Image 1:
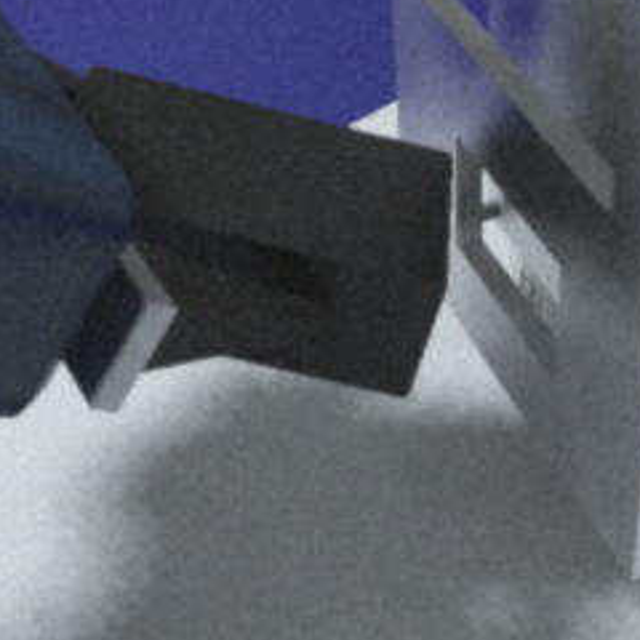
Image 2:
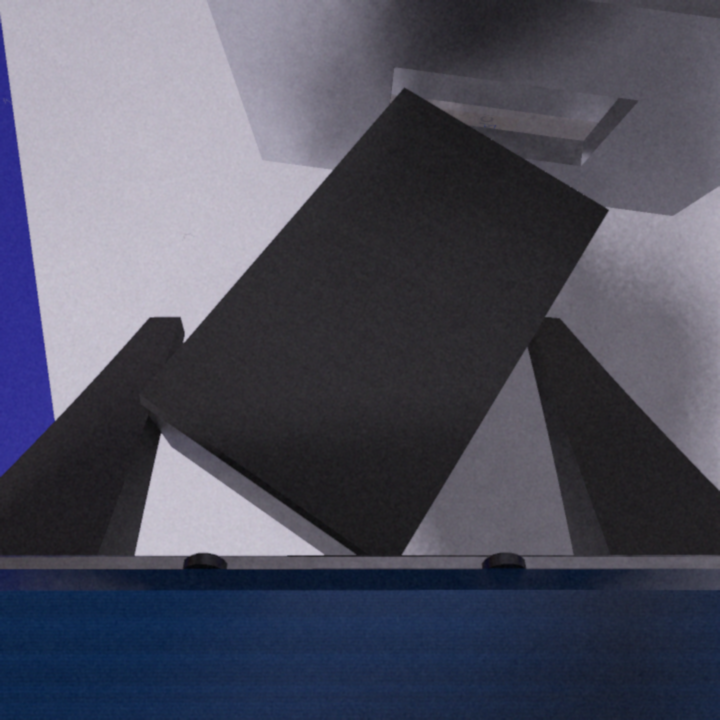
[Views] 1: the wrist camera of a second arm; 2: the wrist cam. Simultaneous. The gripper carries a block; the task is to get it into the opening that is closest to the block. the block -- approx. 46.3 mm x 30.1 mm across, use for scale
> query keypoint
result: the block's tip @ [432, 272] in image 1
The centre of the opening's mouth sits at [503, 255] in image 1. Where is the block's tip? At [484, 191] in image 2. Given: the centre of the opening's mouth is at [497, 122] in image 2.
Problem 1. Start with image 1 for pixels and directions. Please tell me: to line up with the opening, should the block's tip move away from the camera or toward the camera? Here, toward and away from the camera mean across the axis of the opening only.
Toward
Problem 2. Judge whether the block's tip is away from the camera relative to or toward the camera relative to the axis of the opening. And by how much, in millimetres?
Away, 1 mm
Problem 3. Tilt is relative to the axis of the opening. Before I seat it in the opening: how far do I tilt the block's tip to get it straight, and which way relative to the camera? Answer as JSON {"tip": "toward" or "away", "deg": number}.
{"tip": "away", "deg": 8}
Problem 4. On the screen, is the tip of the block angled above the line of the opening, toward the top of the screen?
No
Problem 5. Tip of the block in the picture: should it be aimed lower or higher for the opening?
higher
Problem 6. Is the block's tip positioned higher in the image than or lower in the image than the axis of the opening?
Higher
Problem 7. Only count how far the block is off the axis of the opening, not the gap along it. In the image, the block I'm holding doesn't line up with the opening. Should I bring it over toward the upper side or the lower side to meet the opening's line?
lower
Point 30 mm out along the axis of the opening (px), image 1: [372, 295]
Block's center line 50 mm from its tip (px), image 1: [197, 215]
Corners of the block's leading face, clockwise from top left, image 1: [453, 159], [448, 287], [410, 393], [419, 259]
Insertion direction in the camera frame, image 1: [0.92, -0.26, 0.29]
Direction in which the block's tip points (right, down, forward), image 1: [0.97, 0.24, 0.09]
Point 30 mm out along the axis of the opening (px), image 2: [481, 255]
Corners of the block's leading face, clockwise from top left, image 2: [409, 90], [604, 206], [547, 277], [387, 178]
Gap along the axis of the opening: 16 mm
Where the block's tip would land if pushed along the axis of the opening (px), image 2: [492, 121]
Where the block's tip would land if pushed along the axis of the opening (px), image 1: [501, 251]
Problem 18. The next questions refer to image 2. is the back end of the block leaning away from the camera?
no
